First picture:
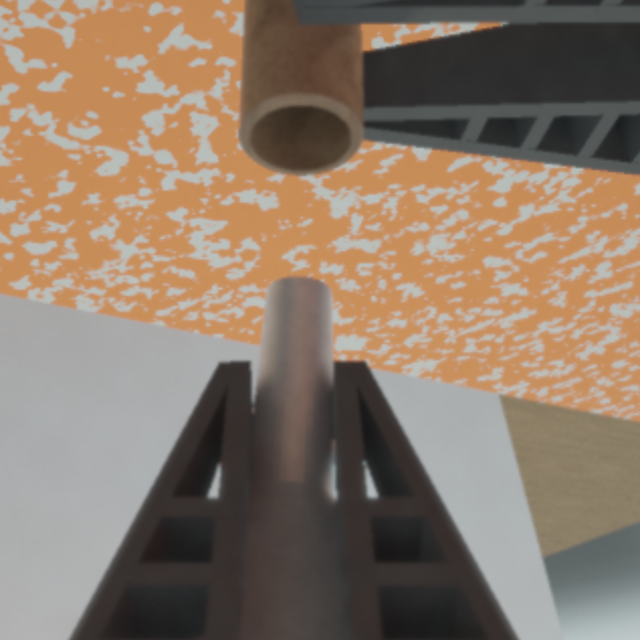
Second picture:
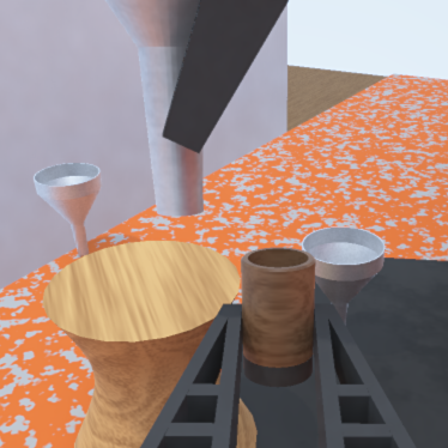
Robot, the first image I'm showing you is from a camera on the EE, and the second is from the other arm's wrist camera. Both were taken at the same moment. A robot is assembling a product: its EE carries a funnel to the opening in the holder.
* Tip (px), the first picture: (299, 293)
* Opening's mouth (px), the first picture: (300, 139)
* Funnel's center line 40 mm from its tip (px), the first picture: (282, 613)
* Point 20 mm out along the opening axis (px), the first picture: (298, 294)
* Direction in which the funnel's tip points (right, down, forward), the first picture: [0.06, -0.91, 0.41]
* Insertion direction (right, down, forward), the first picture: [0.03, -0.91, 0.41]
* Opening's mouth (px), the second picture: (278, 257)
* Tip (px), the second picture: (180, 211)
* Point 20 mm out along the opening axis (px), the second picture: (278, 148)
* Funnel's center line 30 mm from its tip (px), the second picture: (168, 24)
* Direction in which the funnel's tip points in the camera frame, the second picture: [0.01, 0.93, 0.37]
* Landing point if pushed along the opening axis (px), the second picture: (183, 262)
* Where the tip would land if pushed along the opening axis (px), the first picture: (300, 228)

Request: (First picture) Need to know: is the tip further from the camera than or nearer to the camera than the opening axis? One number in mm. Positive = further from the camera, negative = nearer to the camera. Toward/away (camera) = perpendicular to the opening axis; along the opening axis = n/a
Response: 18

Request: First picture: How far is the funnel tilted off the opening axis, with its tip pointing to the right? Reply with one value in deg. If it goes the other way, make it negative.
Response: 2

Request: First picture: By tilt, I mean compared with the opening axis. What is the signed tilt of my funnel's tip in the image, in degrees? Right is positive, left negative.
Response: 2°

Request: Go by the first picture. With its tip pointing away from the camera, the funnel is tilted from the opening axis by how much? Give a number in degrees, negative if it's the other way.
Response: 0

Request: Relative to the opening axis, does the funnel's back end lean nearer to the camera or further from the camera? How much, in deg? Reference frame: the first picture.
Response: 0°
